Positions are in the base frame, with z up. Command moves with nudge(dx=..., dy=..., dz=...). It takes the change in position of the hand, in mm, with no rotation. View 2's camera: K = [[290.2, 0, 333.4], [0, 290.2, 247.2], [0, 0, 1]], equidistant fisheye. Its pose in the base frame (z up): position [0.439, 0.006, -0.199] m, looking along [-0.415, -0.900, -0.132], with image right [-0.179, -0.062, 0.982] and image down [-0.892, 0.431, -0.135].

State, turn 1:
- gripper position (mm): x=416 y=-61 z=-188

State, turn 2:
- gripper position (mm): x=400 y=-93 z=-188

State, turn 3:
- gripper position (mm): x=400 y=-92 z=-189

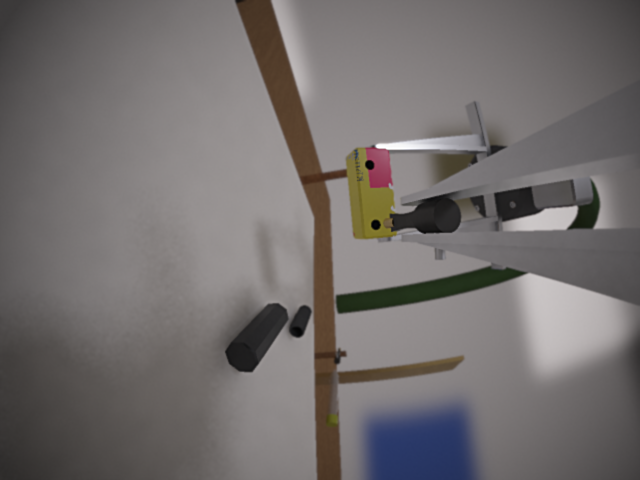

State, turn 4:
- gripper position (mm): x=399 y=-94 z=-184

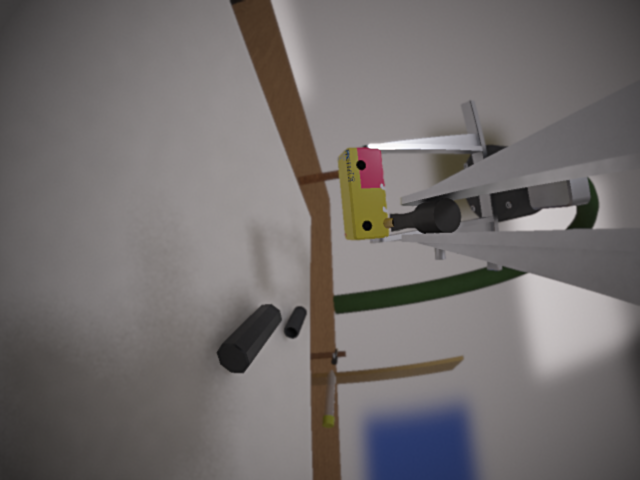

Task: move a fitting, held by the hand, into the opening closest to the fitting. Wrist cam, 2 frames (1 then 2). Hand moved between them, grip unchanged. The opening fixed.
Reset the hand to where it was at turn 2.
nudge(dx=1, dy=1, dz=-4)
